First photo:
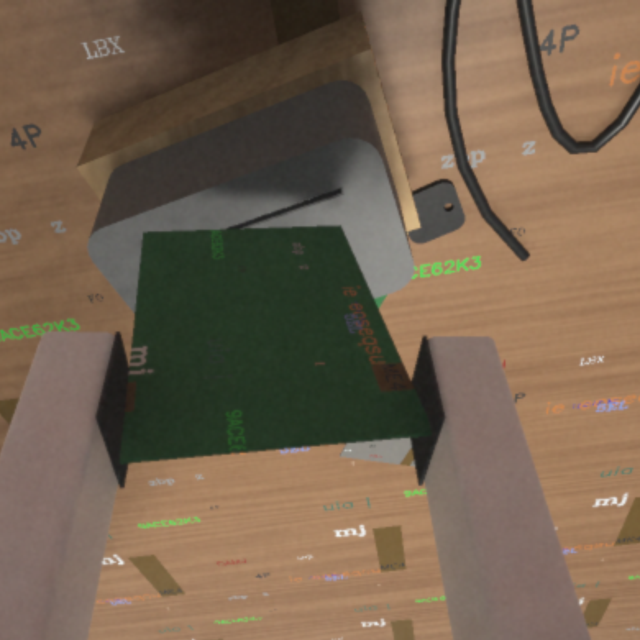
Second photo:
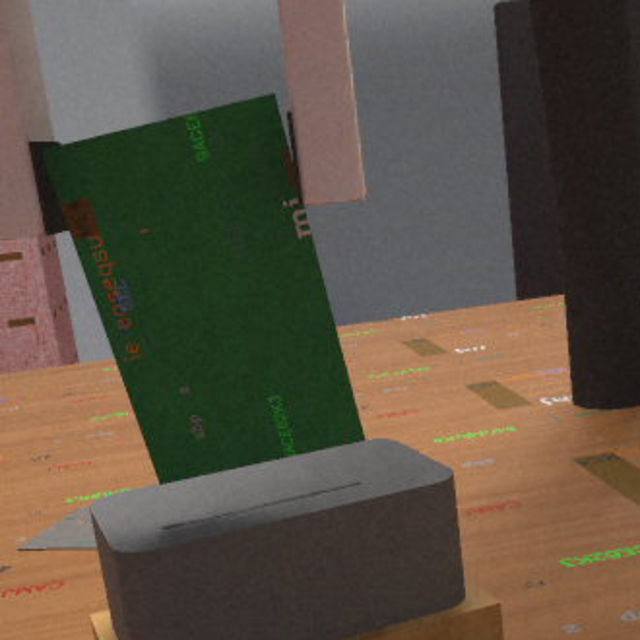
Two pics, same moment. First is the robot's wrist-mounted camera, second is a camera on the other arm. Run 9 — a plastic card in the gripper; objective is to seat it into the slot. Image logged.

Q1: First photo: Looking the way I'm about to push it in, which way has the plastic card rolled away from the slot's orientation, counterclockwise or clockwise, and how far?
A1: Clockwise, 23°.

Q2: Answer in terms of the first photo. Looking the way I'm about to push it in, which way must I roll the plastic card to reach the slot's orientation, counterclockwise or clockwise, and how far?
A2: Counterclockwise, 23°.

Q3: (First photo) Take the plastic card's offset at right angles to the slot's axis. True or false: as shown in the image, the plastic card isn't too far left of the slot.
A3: False

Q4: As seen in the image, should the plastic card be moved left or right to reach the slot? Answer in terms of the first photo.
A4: Right

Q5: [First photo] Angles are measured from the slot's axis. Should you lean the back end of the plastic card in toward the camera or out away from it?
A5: away

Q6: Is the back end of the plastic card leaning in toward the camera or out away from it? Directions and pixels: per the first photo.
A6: toward

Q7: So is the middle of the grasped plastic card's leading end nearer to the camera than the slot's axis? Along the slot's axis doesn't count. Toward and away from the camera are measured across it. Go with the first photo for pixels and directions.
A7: yes

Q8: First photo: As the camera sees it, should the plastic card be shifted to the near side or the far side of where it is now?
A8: the far side
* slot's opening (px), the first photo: (254, 221)
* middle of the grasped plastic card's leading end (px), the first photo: (244, 229)
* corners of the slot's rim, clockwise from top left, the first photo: (174, 247), (338, 189), (340, 194), (176, 251)
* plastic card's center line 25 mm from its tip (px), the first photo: (252, 274)
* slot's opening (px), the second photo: (263, 505)
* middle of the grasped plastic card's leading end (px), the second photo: (262, 462)
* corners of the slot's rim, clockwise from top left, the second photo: (163, 527), (355, 483), (357, 484), (164, 528)
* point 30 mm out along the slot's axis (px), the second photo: (246, 394)
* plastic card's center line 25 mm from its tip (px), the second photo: (234, 372)
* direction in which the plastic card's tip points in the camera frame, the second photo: [0.22, 0.88, 0.41]
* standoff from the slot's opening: 13.4 mm
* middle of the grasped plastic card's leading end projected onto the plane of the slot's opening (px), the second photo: (269, 512)
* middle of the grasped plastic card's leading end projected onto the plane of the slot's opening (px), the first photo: (246, 202)
